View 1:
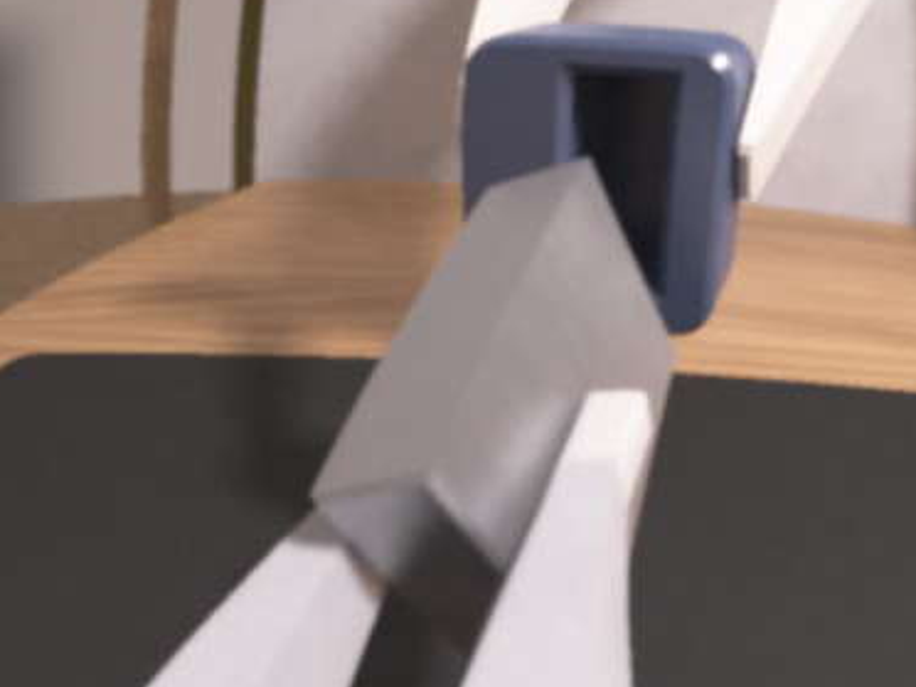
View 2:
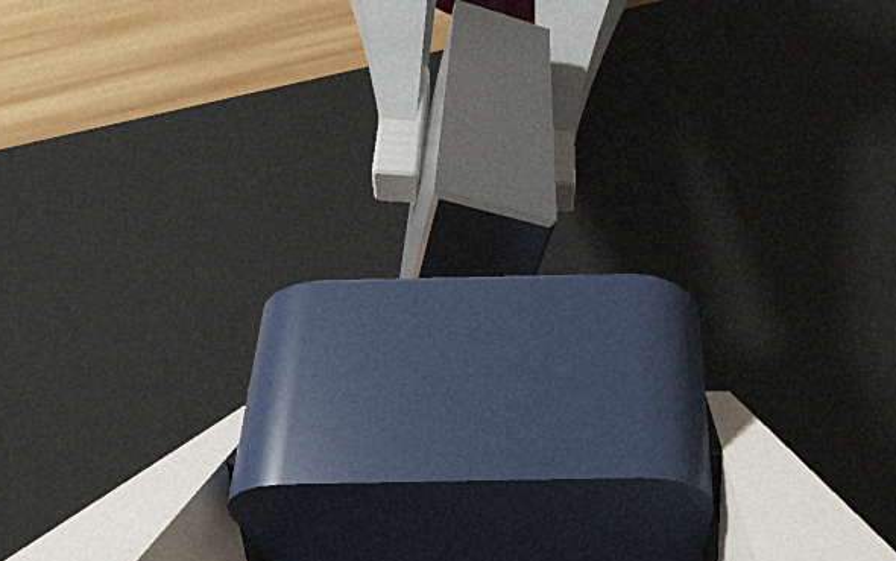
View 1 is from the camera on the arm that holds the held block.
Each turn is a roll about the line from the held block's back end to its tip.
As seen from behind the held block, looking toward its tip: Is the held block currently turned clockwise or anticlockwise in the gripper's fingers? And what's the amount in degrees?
Anticlockwise, 13°
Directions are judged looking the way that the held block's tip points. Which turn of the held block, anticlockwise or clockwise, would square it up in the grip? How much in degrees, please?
Clockwise, 13°
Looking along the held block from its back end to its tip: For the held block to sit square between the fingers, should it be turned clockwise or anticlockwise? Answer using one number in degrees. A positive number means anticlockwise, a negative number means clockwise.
-13
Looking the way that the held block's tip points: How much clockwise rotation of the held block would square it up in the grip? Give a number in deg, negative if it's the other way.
+13
